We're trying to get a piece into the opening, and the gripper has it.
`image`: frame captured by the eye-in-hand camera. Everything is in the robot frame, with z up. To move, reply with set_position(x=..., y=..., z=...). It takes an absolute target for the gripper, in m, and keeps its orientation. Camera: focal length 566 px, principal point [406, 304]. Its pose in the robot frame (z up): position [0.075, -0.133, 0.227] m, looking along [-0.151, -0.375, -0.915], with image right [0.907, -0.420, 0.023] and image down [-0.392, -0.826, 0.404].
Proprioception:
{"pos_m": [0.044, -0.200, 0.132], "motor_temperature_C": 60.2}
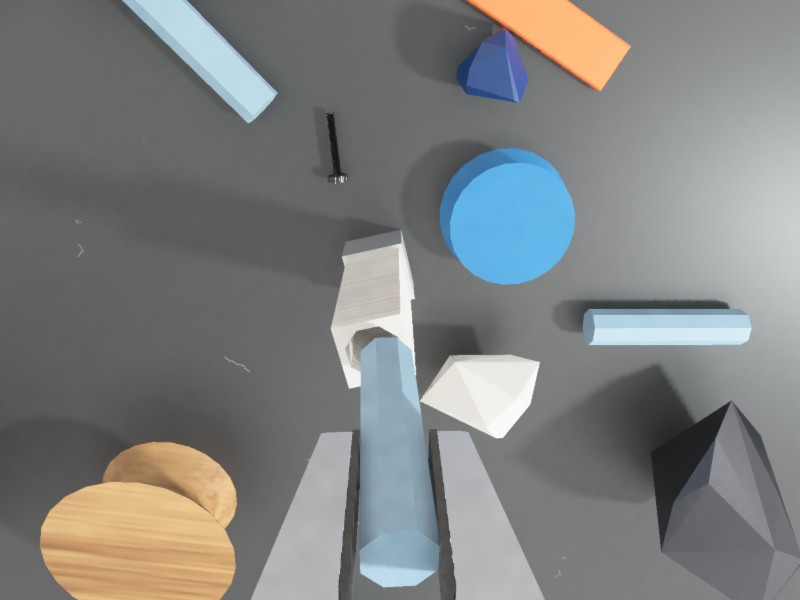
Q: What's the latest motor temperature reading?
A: 60.2 C
